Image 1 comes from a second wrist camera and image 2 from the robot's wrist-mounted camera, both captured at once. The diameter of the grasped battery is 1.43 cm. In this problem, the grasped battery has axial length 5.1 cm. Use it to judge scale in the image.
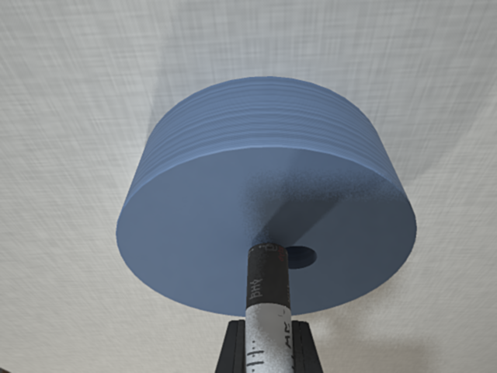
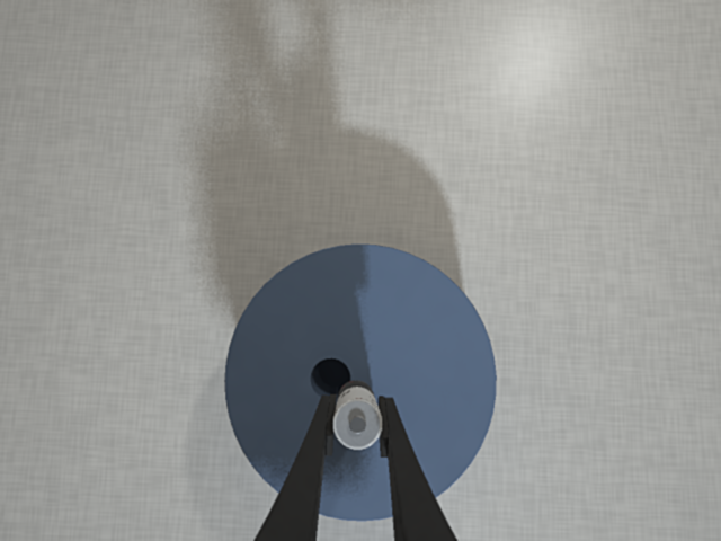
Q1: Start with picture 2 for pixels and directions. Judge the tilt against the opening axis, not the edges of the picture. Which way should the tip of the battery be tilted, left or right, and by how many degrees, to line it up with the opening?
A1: Right, 2 degrees
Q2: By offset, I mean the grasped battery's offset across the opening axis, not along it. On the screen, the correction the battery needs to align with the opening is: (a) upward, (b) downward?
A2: (a) upward
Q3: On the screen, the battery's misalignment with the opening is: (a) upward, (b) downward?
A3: (b) downward
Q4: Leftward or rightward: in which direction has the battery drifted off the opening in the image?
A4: Rightward
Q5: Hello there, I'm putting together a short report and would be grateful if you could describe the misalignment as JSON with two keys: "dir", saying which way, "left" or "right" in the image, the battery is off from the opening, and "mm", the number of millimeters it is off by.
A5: {"dir": "right", "mm": 10.4}
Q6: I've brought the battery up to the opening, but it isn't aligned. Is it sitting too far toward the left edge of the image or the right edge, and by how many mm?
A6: The right edge, 10.4 mm
